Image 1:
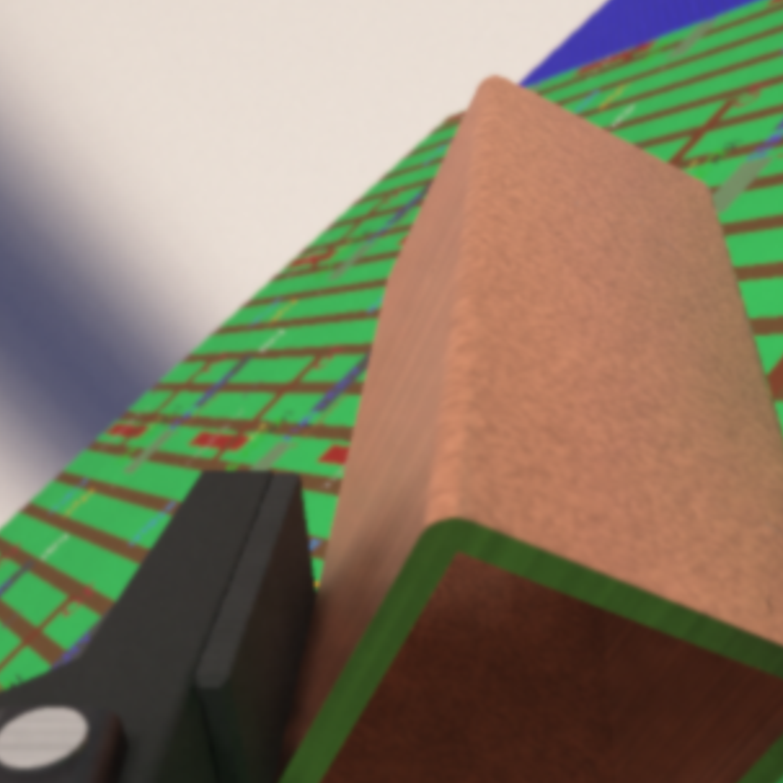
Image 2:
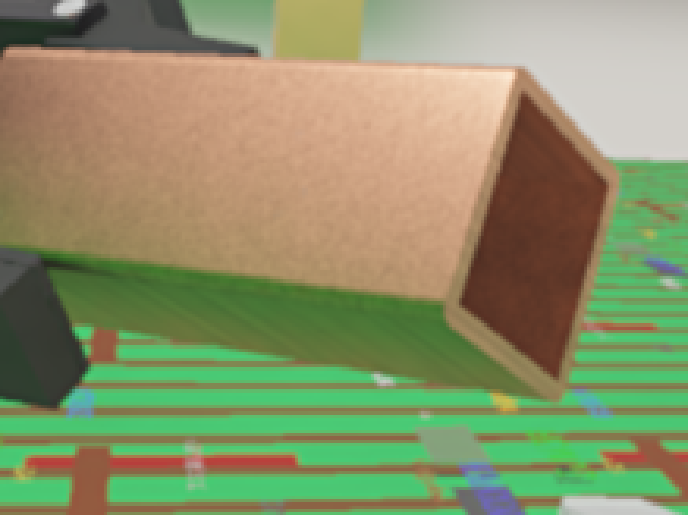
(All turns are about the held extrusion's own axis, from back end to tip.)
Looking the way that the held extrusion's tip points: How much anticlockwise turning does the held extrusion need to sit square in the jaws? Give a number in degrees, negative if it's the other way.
27
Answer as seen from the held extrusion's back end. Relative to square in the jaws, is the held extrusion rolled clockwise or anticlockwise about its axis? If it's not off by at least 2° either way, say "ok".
Clockwise
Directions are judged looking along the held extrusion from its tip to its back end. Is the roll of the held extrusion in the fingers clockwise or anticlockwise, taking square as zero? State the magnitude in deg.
27° anticlockwise
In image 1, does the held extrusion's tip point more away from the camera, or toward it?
Away
